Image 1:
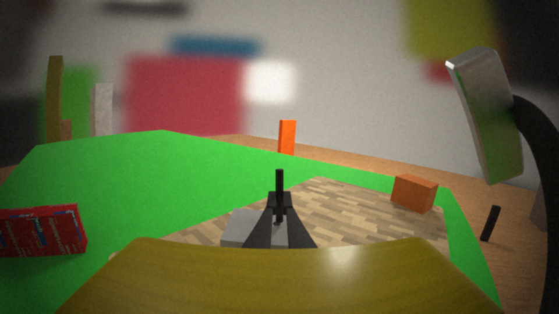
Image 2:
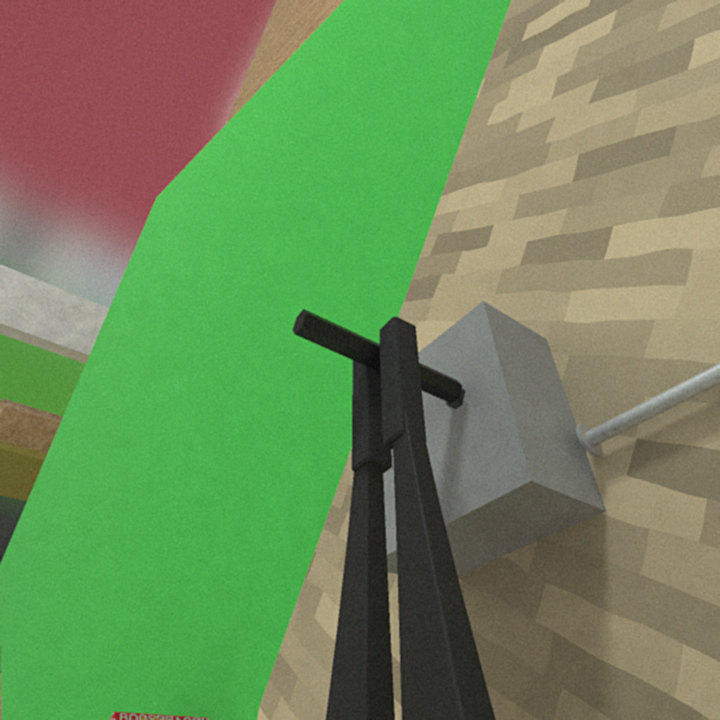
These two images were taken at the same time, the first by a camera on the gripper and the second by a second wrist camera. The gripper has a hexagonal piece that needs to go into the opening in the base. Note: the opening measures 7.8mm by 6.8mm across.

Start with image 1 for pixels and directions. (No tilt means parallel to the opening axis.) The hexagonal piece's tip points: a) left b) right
b
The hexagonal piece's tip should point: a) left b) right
a
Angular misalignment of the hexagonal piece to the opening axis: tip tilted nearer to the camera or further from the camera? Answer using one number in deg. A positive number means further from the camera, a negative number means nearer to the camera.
-3
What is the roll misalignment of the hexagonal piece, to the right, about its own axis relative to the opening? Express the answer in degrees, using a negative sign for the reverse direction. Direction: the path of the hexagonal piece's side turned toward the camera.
0
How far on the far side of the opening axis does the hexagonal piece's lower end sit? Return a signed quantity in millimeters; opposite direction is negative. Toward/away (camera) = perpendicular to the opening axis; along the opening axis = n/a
-0.4
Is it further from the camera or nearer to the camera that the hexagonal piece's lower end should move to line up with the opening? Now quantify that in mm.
0.4 mm further
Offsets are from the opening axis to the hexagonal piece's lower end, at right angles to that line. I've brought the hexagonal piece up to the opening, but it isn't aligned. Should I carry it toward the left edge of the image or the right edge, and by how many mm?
The left edge, 2.5 mm
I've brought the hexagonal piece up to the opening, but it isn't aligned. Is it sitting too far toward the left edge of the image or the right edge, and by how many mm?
The right edge, 2.5 mm
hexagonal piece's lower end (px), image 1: (279, 221)
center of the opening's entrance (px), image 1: (276, 223)
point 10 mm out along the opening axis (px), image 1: (277, 214)
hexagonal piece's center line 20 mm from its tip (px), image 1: (279, 201)
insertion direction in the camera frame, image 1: [-0.07, 0.97, 0.22]
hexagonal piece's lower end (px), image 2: (454, 391)
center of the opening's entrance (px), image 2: (454, 398)
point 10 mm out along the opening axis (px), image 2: (429, 386)
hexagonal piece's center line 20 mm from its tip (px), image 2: (396, 365)
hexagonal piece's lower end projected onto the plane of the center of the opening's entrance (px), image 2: (461, 395)
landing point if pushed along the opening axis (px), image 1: (279, 224)
